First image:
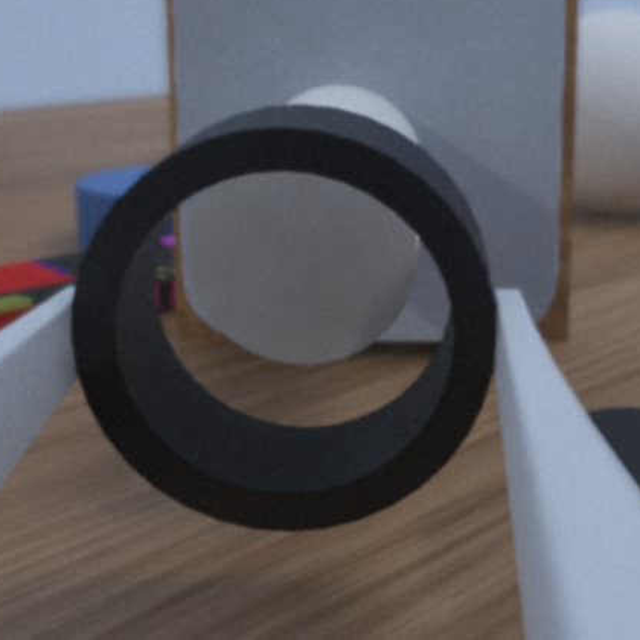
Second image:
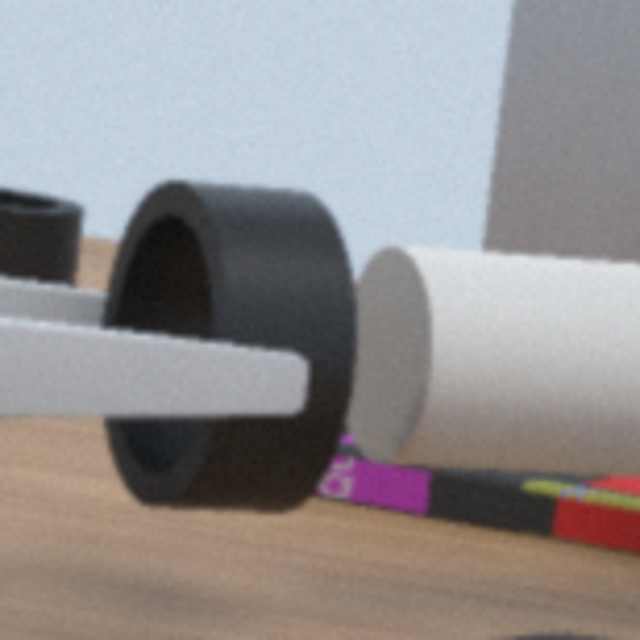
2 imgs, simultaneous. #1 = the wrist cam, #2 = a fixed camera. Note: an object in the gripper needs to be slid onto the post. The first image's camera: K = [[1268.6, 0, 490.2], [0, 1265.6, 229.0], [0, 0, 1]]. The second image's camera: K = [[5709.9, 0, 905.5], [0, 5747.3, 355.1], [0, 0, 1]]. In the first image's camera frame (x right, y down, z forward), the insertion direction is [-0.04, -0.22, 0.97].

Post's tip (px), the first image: [302, 255]
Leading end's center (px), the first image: [304, 288]
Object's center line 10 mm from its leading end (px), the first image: [291, 322]
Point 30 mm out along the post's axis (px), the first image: [260, 354]
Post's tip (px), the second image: [386, 353]
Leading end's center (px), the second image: [291, 352]
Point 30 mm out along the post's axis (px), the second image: [108, 335]
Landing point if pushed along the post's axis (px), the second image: [390, 358]
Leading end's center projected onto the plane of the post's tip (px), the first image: [315, 258]
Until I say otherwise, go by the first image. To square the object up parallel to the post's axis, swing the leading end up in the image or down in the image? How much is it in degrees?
0°
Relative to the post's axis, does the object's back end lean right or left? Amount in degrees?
0°
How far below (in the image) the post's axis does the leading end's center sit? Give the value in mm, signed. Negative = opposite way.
0.3
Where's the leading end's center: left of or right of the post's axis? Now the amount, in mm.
1.2 mm right
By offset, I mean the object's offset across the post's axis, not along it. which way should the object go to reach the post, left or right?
left
